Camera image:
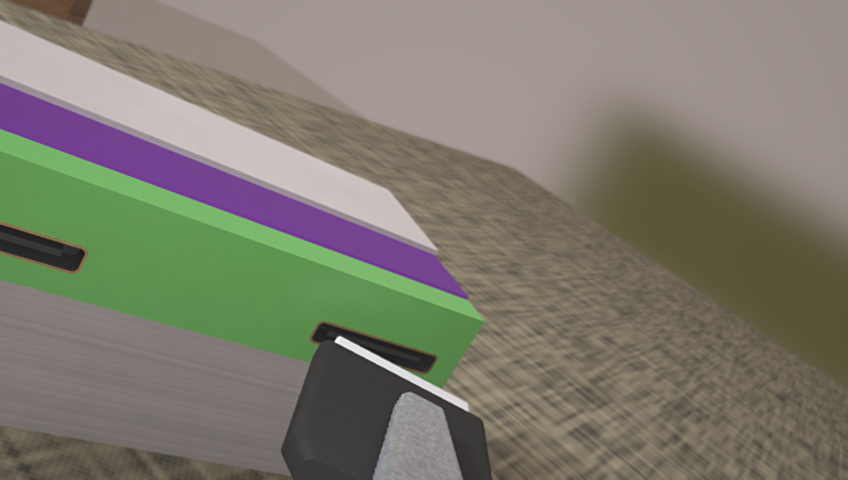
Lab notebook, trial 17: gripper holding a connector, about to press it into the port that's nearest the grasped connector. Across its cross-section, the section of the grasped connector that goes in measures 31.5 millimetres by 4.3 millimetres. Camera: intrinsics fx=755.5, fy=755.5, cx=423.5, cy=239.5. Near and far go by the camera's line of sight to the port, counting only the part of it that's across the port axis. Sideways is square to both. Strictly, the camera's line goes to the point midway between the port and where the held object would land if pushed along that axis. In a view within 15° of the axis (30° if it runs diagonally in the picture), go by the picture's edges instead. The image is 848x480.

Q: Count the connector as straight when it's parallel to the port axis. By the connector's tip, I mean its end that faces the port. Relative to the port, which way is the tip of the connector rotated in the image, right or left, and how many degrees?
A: Right, 14 degrees

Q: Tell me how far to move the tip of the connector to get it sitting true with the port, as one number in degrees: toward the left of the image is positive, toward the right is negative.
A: 14°

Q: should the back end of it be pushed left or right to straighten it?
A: right

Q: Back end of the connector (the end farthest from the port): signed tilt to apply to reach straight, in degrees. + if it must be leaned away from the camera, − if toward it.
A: 21°

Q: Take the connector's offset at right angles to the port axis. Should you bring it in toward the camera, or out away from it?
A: Out away from it

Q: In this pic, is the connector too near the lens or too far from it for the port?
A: Too near

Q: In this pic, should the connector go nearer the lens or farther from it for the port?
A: Farther

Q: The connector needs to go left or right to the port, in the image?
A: Left

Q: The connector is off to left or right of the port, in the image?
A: Right
